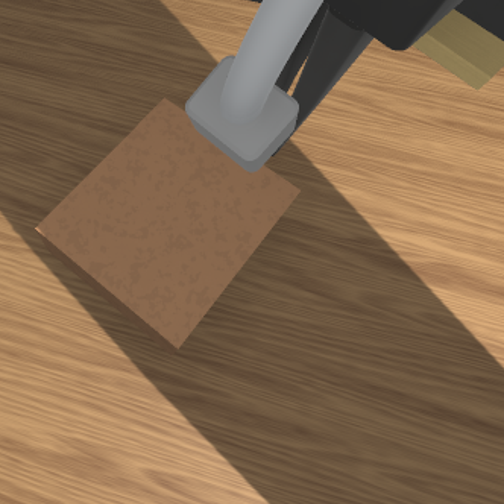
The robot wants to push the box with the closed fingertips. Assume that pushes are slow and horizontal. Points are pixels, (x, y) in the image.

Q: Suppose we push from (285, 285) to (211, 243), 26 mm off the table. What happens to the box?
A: It slides along with almost no turn.
